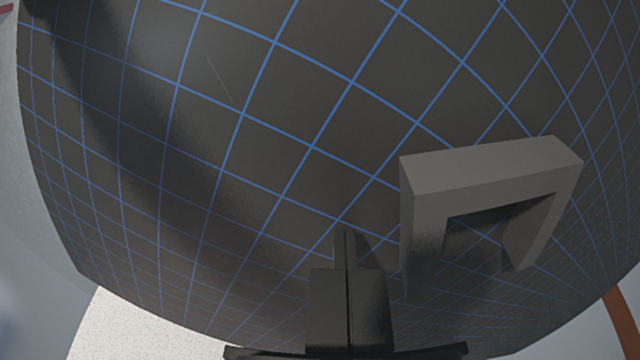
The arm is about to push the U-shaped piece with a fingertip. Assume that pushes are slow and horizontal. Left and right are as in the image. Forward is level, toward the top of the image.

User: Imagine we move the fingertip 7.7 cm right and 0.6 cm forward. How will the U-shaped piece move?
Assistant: It slides, and turns counterclockwise by about 15° (seen from above).

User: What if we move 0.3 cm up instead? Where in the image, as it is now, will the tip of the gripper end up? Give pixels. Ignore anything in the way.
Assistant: (344, 242)

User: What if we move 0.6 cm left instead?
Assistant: (332, 238)
